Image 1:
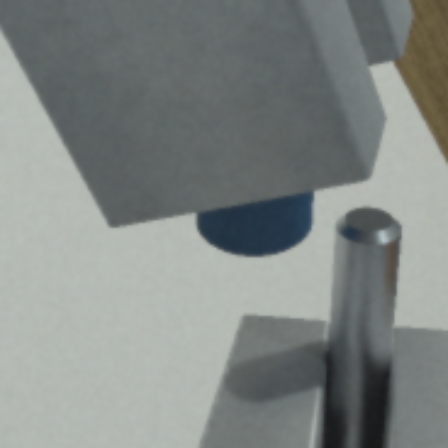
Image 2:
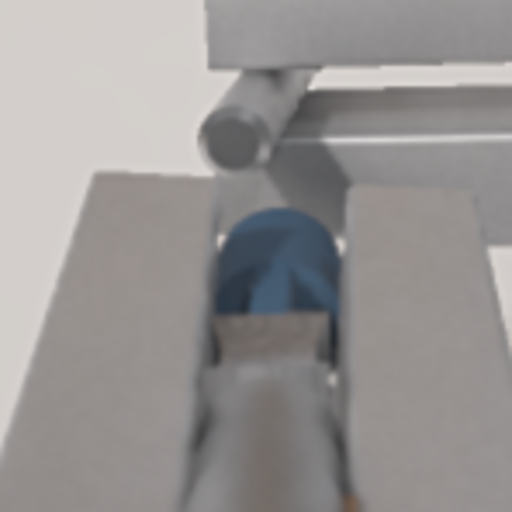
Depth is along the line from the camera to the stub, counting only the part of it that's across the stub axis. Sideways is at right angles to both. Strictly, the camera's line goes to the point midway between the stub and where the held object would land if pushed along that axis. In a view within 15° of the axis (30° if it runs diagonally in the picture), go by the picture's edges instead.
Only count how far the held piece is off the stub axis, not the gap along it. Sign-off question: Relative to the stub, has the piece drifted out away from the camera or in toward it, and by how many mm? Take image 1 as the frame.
In toward the camera, 3.0 mm
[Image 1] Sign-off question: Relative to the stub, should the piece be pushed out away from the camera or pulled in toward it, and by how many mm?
Out away from the camera, 3.0 mm
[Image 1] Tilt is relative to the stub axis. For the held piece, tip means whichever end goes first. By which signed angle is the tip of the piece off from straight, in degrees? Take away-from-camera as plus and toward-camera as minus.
+7°
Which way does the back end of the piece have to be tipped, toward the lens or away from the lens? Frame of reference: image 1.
Away from the lens
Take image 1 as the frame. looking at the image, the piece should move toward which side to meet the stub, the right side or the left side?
the right side
